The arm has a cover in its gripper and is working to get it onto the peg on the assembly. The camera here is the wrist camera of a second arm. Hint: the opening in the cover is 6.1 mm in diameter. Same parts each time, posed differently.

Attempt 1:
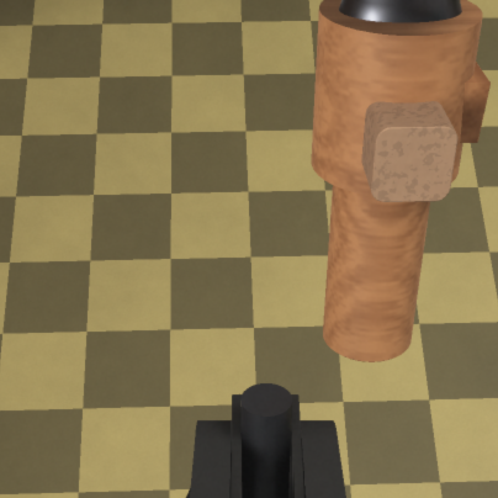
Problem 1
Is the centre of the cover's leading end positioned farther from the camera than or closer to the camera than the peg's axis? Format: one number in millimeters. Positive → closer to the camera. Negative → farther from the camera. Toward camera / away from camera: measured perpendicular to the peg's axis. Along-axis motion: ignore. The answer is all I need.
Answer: -12.7
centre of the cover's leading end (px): [366, 337]
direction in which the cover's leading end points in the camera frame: [-0.01, 0.80, 0.60]

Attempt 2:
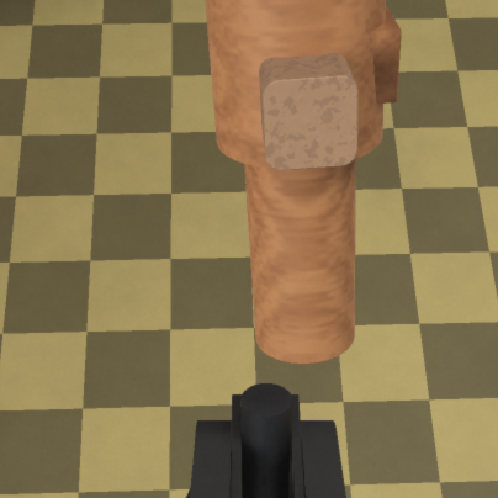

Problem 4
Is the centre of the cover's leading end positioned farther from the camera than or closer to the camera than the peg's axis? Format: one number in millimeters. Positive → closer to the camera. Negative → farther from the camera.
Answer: -1.9
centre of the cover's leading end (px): [305, 337]
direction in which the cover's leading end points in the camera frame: [0.06, 0.82, 0.56]

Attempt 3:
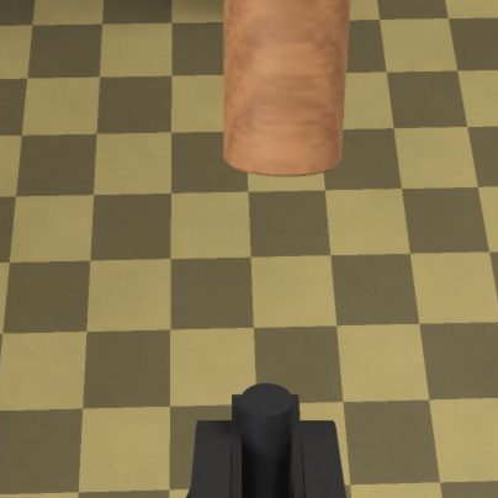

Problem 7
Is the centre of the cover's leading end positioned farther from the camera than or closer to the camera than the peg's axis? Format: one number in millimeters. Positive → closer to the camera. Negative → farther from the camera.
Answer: 1.2
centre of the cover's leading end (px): [282, 160]
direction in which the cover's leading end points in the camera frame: [-0.01, 0.88, 0.48]

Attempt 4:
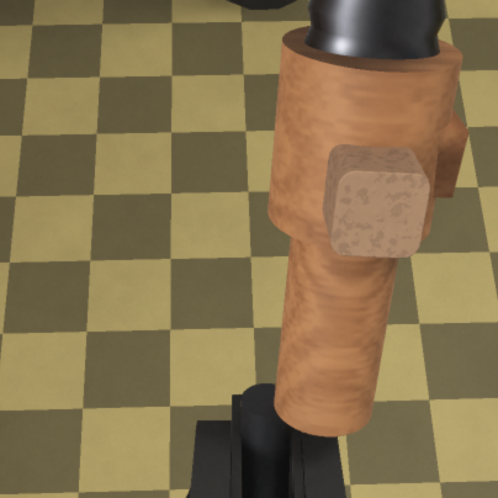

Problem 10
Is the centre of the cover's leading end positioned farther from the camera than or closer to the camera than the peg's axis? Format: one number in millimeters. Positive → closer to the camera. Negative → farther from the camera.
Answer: 1.9
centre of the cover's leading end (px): [322, 408]
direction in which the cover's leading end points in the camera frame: [-0.07, 0.84, 0.54]
